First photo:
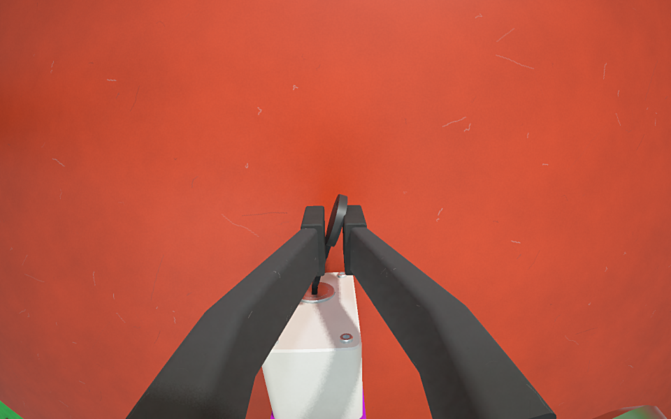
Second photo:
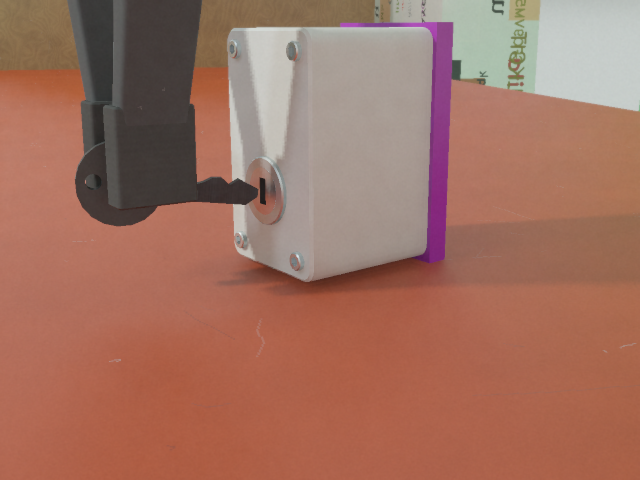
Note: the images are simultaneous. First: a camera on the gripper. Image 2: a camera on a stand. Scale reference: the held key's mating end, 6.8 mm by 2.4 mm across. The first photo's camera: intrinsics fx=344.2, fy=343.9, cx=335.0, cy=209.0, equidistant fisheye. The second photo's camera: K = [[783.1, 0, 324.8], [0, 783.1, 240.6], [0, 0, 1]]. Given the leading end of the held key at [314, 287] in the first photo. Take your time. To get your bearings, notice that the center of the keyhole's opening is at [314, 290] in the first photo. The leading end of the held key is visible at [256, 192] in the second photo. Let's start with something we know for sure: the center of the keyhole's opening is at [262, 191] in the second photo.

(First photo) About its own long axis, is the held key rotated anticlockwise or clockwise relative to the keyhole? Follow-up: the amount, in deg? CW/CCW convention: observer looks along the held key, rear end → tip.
0°
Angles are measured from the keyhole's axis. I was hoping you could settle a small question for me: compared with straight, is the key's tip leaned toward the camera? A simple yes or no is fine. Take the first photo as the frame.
No
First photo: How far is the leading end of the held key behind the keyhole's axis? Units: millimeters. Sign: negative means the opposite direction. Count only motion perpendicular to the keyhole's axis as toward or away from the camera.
0.1
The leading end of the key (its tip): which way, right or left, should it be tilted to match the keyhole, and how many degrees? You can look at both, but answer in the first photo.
Right, 19°
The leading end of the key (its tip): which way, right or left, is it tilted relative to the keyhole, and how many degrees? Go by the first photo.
Left, 19°
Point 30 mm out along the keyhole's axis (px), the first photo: [309, 229]
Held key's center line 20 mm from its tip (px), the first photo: [325, 251]
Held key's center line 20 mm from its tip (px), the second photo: [181, 187]
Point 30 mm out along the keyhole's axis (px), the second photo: [160, 206]
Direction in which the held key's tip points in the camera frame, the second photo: [0.94, 0.05, 0.33]
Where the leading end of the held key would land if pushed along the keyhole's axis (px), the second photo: [263, 191]
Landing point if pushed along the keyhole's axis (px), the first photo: [314, 290]
